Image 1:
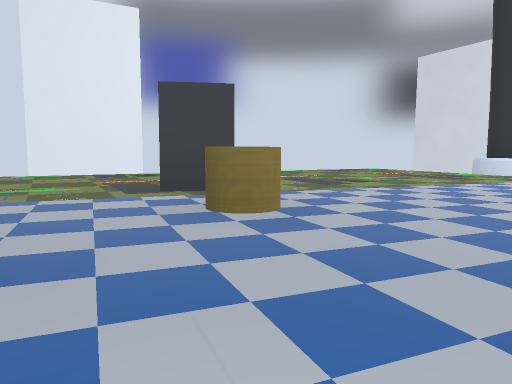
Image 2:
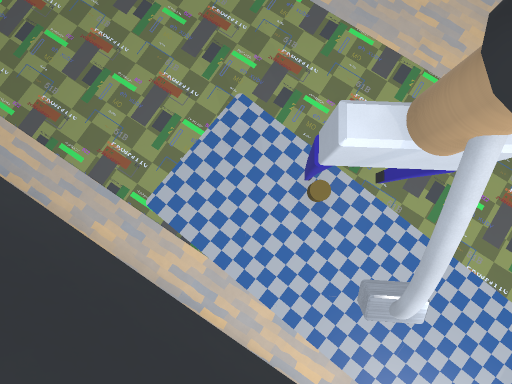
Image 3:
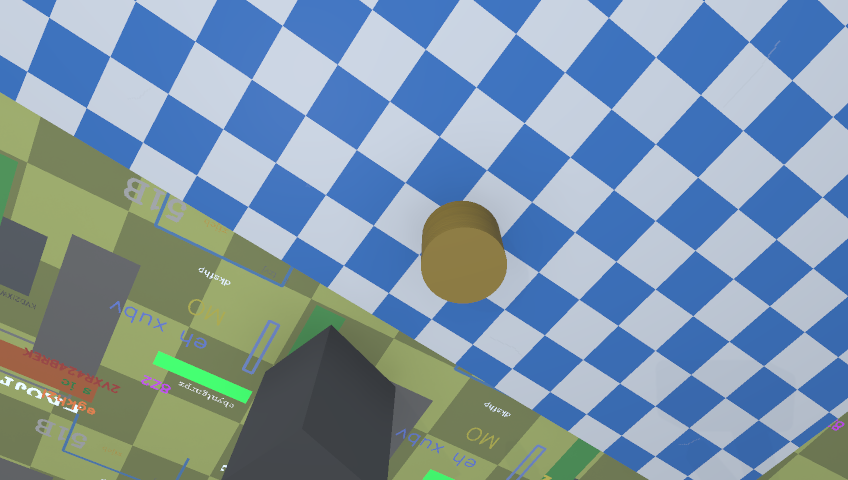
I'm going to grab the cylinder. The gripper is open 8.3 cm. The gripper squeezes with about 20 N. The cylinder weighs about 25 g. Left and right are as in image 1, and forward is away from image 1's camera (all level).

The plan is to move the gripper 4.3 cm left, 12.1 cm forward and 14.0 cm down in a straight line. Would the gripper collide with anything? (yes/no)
yes
